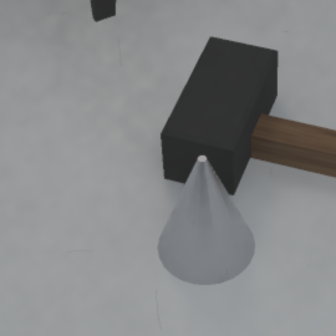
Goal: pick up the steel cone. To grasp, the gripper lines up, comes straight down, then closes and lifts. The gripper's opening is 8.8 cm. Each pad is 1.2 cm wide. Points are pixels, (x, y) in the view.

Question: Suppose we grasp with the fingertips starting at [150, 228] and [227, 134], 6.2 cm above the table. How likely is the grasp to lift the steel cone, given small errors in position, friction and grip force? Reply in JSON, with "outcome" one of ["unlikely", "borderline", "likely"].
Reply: {"outcome": "borderline"}
